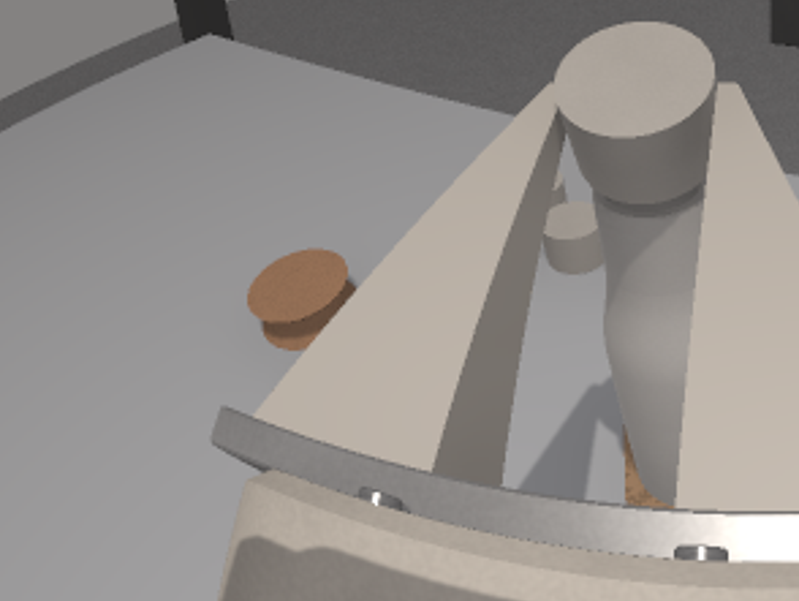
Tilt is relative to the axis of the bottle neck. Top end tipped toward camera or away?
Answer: toward

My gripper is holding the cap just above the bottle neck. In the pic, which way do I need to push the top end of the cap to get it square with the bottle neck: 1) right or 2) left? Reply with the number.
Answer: 1

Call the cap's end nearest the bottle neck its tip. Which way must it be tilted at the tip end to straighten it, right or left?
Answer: left

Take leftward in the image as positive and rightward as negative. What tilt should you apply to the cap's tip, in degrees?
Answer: 4°
